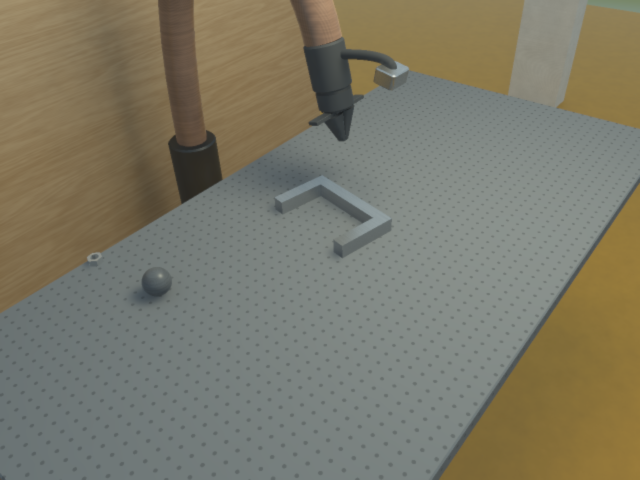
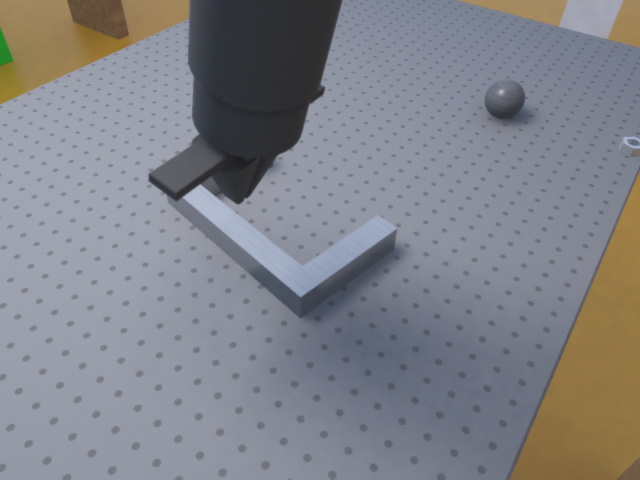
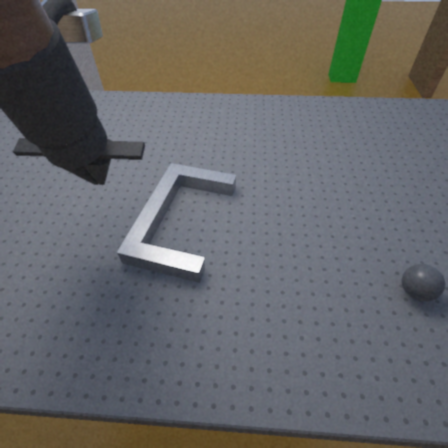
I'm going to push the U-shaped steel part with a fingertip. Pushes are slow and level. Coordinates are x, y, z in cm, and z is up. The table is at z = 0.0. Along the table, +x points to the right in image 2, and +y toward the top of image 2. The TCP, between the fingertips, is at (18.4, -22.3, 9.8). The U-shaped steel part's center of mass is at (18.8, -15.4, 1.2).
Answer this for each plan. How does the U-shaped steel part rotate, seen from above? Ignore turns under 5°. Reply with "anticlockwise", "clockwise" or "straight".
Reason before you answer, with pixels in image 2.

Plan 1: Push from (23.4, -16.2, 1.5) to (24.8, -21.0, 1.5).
Center of mass: (261, 223)
Path: (320, 228) to (339, 275)
Looking along the push, its line passes 4.2 cm left of the center of mass.
Pushing on the left turns it clockwise.
Answer: clockwise
